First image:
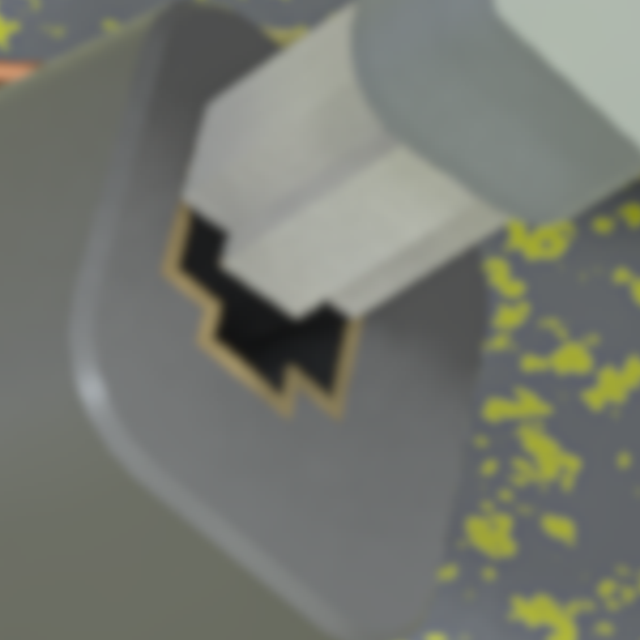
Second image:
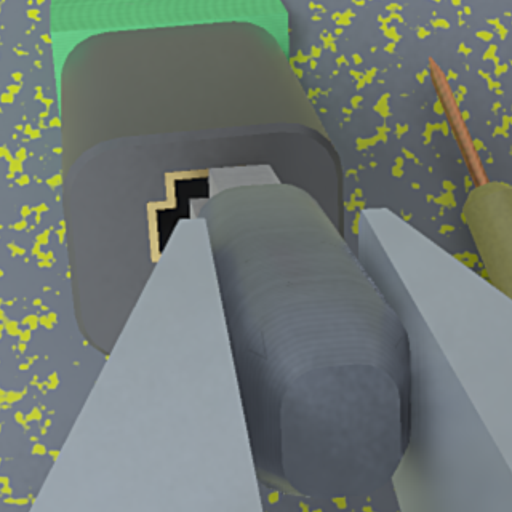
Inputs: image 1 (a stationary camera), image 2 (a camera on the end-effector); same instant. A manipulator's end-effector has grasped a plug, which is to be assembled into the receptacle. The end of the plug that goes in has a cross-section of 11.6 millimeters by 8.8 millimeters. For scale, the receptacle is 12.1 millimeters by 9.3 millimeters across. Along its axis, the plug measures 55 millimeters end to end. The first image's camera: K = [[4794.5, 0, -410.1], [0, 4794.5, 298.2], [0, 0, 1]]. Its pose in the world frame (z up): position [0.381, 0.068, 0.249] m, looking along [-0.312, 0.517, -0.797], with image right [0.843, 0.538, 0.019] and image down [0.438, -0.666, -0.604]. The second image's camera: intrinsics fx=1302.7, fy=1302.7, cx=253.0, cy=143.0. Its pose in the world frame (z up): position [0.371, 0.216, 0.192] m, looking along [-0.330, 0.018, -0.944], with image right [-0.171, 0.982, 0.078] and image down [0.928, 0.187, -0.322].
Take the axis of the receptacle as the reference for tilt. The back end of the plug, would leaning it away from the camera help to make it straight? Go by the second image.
Yes

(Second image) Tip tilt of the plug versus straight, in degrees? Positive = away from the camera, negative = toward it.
+9°
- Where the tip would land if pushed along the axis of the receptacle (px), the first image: [263, 219]
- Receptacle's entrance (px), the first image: [266, 283]

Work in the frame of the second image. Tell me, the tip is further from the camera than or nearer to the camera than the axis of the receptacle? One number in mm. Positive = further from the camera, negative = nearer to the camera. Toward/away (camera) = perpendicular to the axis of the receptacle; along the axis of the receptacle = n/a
-0.5
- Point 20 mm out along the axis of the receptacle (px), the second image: [231, 314]
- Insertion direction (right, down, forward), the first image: [-0.64, 0.31, 0.70]
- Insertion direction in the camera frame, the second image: [-0.14, -0.37, 0.92]
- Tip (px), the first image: [278, 213]
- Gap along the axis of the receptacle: 1.0 mm
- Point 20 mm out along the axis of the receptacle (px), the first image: [569, 153]
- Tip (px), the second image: [240, 217]

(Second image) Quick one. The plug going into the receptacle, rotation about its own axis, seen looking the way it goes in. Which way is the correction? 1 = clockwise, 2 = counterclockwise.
2
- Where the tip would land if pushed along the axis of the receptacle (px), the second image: [239, 213]
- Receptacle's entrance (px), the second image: [209, 226]
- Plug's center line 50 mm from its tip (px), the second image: [327, 402]
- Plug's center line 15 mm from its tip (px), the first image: [467, 86]
